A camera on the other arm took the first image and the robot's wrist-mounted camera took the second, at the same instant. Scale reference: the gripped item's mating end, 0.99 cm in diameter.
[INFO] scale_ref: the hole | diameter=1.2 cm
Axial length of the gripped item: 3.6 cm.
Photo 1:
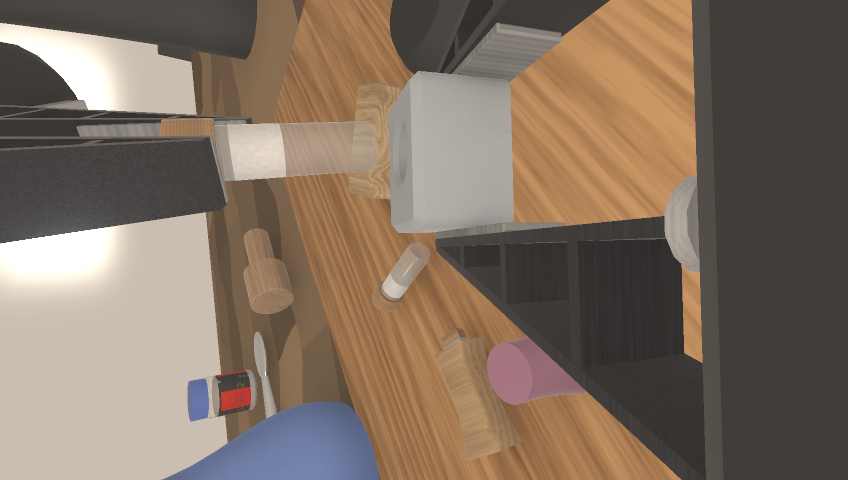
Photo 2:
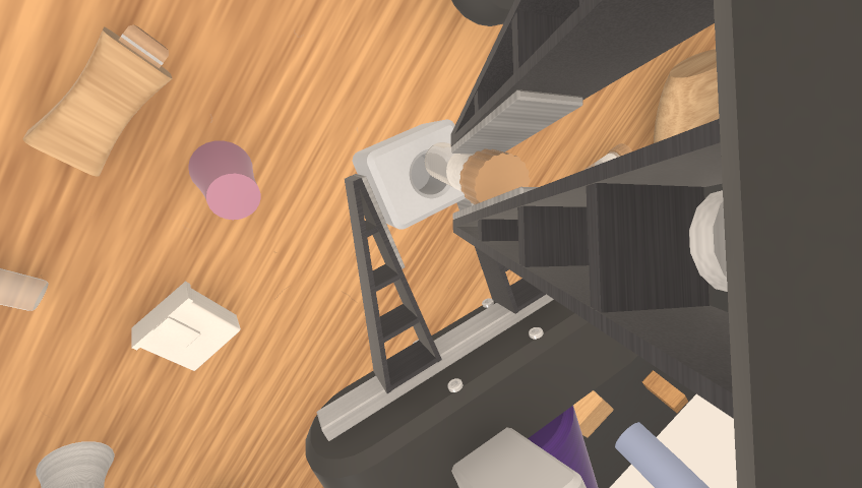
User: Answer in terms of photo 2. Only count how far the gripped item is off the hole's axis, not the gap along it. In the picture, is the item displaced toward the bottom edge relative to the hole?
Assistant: No

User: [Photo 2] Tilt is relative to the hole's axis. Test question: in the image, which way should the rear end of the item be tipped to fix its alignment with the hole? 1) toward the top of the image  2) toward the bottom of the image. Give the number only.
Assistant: 1

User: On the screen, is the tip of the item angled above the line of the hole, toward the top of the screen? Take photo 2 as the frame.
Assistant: Yes

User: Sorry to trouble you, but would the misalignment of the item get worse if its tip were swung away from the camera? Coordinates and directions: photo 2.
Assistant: Yes

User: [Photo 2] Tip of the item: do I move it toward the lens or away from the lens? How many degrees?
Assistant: Toward the lens, 4°
